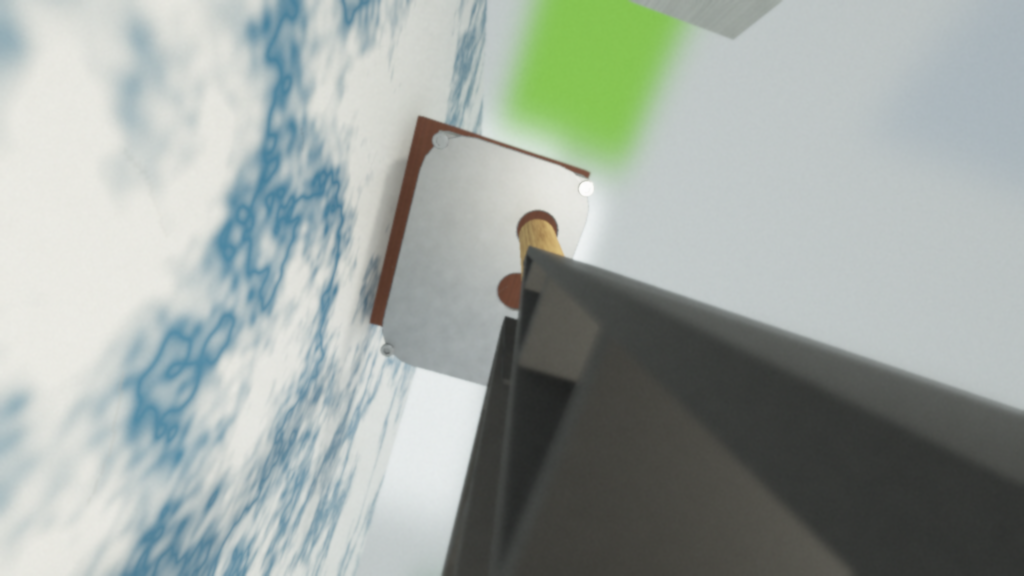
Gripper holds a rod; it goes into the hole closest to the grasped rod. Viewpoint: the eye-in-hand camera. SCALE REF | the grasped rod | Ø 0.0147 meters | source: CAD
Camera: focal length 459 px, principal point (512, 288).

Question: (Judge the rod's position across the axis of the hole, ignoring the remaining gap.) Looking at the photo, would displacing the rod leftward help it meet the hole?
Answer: No

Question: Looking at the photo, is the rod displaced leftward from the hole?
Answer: Yes
